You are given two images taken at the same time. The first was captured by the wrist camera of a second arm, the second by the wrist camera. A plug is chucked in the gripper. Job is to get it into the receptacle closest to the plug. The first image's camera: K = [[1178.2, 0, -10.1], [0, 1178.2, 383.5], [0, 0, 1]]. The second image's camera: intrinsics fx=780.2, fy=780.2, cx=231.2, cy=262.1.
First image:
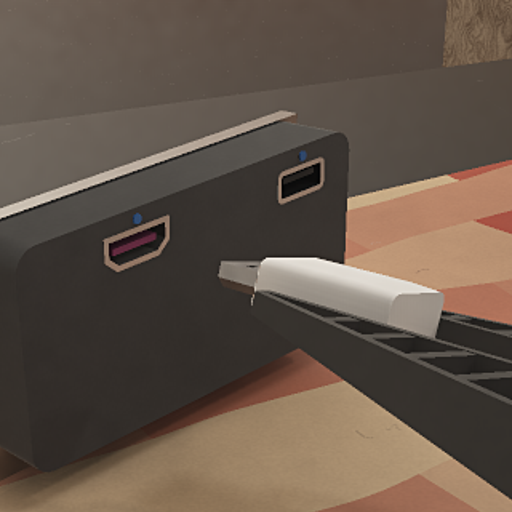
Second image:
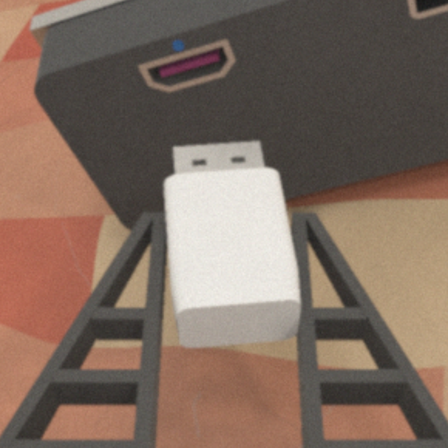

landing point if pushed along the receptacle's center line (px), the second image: (214,67)
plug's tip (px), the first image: (241,273)

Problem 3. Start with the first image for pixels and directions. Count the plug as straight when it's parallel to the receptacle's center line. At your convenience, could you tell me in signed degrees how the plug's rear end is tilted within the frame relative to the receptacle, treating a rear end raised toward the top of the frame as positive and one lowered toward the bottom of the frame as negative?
+2°

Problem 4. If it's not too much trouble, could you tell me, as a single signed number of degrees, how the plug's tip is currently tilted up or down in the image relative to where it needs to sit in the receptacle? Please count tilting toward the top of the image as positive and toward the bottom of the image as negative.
-2°
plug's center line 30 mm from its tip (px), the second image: (235,299)
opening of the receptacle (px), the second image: (189,68)
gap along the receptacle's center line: 22.4 mm

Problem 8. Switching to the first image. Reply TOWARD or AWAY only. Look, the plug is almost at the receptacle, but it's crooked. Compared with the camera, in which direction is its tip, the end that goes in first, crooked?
TOWARD

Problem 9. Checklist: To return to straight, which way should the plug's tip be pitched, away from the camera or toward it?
The tip should be pitched 4° away from the camera.

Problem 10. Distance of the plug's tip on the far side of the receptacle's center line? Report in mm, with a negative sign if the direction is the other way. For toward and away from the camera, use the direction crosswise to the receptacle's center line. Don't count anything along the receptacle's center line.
4.4

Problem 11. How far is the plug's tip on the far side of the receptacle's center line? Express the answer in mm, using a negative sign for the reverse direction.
4.4
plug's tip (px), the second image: (216,153)
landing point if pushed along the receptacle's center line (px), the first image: (154,244)
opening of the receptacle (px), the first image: (137,245)

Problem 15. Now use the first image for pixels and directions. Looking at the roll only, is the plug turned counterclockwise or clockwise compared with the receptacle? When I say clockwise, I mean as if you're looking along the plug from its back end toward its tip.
clockwise

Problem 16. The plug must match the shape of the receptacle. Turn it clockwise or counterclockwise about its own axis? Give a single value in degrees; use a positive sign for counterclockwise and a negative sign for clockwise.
18
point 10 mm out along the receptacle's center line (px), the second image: (189,104)

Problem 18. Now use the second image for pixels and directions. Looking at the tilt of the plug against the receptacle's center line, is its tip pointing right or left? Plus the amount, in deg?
left, 4 degrees

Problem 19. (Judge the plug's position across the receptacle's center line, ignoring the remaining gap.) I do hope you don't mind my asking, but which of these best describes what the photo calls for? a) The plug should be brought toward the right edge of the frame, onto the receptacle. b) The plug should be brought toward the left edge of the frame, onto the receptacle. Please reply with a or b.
b
